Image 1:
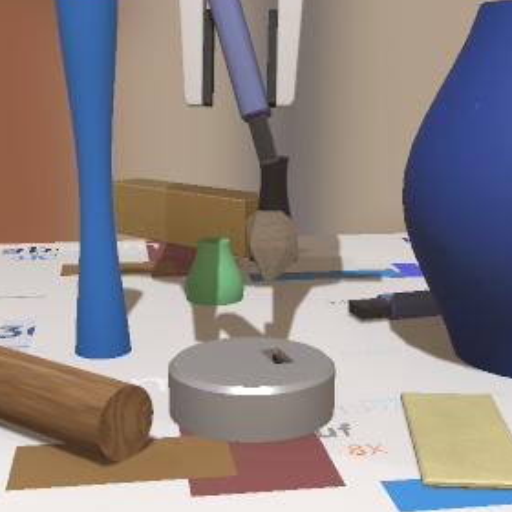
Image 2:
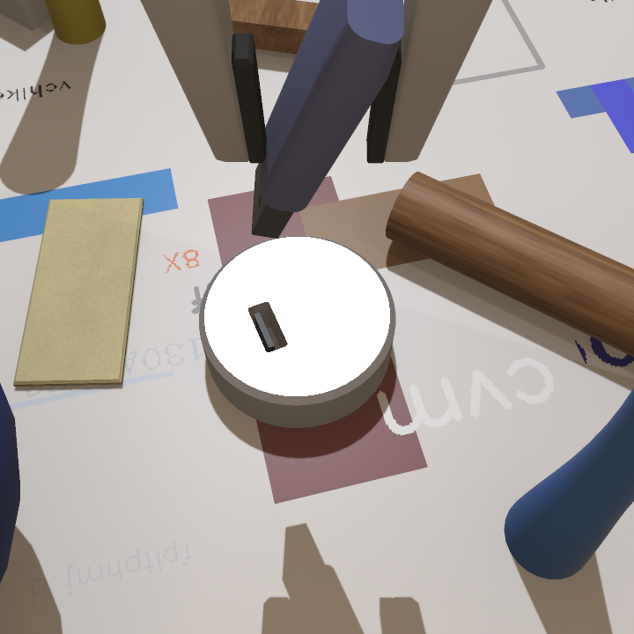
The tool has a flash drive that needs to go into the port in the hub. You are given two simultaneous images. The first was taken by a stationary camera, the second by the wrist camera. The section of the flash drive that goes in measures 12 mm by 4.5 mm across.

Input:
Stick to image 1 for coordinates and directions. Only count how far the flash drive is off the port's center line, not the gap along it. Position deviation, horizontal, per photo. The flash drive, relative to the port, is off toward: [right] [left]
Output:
Left
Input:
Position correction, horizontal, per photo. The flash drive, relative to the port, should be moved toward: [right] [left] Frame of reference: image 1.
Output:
Right
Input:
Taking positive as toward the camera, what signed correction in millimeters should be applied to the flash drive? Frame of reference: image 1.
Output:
+7.2 mm
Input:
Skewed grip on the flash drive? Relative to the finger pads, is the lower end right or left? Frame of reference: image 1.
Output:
right
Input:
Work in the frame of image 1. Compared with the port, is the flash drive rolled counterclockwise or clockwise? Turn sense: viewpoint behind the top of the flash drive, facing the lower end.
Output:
clockwise
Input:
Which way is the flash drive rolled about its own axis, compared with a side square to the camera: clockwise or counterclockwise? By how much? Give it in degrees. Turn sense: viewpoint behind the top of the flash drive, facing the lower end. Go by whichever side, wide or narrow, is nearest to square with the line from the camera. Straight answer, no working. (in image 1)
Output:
clockwise, 4°
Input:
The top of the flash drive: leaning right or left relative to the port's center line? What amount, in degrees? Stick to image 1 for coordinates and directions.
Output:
left, 16°
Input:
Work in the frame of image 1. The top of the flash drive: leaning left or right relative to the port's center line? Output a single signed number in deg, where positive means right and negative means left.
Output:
-16
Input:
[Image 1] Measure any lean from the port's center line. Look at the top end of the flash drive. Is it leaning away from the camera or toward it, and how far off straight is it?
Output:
Away from the camera, 13 degrees
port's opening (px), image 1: [277, 356]
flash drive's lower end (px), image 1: [269, 161]
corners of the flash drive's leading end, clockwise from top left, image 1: [258, 161], [275, 156], [279, 160], [263, 165]
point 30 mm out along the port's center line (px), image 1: [278, 249]
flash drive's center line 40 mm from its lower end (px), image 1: [228, 14]
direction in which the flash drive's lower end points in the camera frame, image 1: [0.27, 0.96, 0.06]
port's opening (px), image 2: [267, 326]
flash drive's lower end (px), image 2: [266, 204]
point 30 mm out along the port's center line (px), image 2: [258, 249]
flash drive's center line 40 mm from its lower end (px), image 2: [346, 50]
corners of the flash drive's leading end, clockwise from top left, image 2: [255, 169], [281, 174], [278, 239], [250, 235]
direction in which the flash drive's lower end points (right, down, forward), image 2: [-0.29, 0.31, 0.90]
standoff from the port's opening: 52.5 mm
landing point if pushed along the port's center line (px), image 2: [280, 354]
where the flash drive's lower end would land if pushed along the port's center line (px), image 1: [268, 348]
